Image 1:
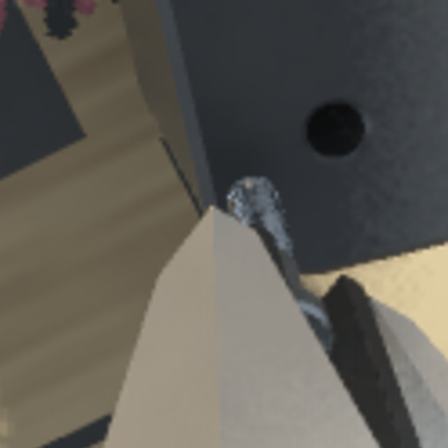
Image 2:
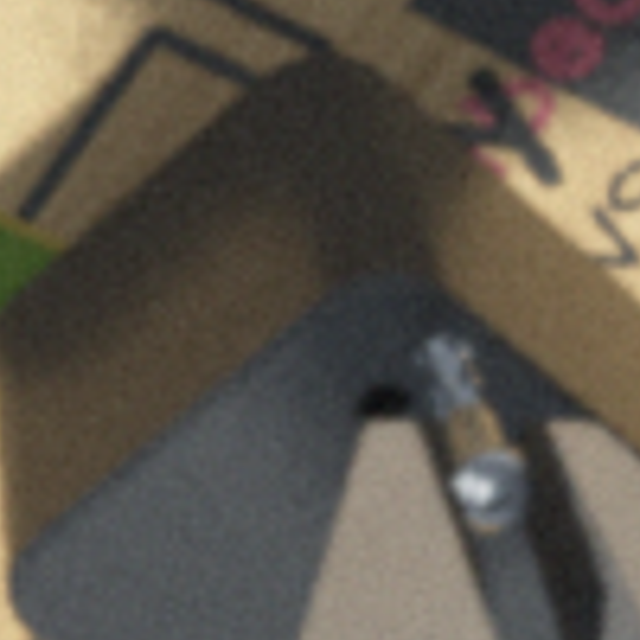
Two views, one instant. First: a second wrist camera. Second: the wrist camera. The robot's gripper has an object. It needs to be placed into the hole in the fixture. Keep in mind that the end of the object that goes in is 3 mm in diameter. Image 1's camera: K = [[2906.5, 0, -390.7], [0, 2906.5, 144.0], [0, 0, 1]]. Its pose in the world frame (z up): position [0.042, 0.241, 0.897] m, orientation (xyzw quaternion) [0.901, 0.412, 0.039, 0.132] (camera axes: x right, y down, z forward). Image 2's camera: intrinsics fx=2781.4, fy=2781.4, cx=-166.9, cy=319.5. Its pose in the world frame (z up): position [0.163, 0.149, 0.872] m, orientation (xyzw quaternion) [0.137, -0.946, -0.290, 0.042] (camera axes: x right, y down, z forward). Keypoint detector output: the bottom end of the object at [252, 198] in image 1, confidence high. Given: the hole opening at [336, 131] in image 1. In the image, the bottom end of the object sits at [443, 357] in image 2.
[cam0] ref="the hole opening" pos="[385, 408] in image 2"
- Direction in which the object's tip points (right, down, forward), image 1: [0.09, -0.42, 0.90]
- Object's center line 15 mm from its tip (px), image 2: [484, 472]
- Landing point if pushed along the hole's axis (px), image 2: [436, 334]
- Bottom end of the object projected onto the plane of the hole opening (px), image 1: [245, 186]
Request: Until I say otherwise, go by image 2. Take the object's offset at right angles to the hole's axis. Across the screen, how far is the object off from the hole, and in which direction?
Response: 4 mm to the right
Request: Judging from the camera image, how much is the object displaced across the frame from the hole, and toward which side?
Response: 4 mm toward the right
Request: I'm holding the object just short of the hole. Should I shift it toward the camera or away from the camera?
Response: I should shift it away from the camera.
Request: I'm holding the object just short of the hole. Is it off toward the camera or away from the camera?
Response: It's off toward the camera.
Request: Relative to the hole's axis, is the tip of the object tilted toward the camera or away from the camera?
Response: Away
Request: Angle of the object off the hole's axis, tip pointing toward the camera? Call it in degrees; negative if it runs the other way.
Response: -10
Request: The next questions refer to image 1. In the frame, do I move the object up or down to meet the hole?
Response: up
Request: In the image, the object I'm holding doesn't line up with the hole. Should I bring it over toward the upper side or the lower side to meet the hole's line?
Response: upper
